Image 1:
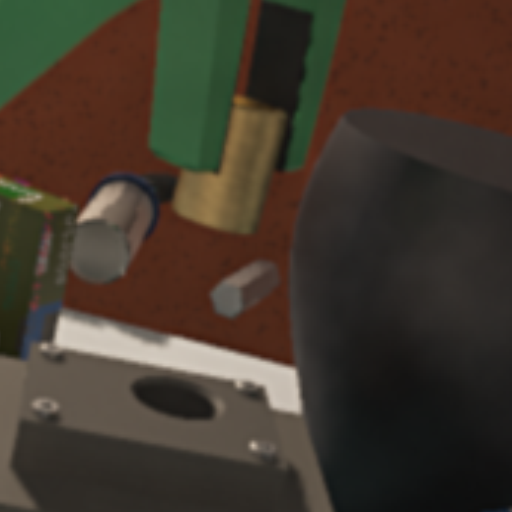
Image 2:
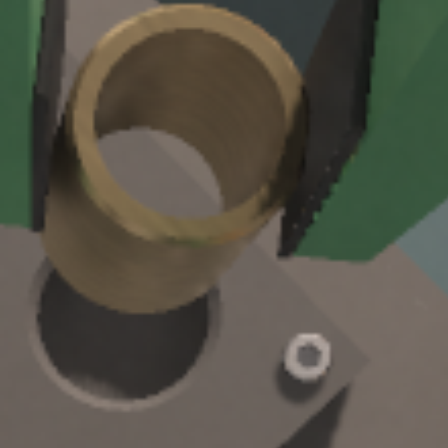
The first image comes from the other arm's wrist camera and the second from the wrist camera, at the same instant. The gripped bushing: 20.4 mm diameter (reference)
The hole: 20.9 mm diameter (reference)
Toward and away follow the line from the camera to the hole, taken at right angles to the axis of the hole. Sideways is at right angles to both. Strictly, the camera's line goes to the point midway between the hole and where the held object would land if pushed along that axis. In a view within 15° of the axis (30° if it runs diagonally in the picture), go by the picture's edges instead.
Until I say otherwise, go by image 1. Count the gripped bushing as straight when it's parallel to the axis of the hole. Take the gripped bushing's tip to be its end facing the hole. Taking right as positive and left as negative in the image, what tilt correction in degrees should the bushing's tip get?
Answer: 3°

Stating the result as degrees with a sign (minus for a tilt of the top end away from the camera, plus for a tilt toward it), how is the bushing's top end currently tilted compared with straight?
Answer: -4°

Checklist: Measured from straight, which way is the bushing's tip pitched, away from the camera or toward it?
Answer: The tip is pitched 4° toward the camera.

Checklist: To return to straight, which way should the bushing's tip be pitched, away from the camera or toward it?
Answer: The tip should be pitched 4° away from the camera.

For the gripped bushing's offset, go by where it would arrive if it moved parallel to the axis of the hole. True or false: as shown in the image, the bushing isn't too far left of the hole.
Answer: False
